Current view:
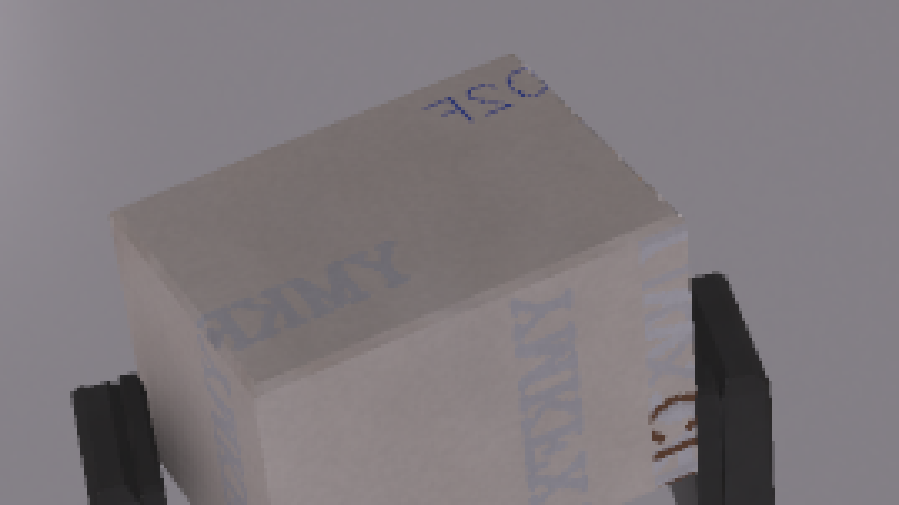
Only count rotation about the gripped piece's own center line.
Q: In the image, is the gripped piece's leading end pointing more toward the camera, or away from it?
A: toward
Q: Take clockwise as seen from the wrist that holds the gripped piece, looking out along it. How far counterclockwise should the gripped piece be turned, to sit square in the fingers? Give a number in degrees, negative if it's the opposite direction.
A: 18
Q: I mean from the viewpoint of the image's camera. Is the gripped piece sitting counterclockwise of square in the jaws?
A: yes
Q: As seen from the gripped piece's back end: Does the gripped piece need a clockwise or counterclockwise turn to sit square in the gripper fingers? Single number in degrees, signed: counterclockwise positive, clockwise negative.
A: 18
